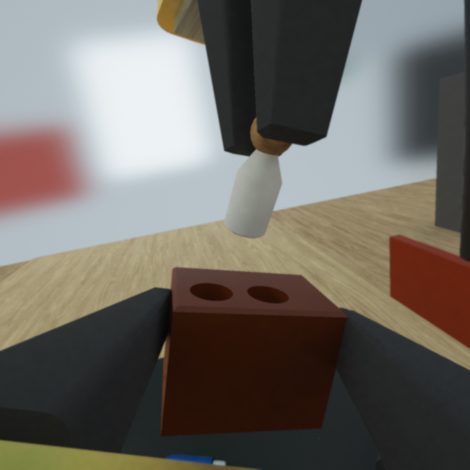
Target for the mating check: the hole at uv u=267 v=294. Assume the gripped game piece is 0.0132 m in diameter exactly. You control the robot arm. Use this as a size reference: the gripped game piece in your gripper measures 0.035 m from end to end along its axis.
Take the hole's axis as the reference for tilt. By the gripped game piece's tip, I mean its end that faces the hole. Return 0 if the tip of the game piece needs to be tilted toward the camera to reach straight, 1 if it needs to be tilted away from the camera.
0
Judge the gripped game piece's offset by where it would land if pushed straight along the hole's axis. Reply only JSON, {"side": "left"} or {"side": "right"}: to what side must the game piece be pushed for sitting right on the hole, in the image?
{"side": "right"}
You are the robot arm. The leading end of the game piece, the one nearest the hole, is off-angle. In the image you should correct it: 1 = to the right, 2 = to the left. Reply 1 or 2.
1
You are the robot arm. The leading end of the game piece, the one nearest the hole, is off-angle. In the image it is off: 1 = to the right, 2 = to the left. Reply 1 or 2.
2
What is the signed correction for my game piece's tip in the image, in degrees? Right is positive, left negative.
8°
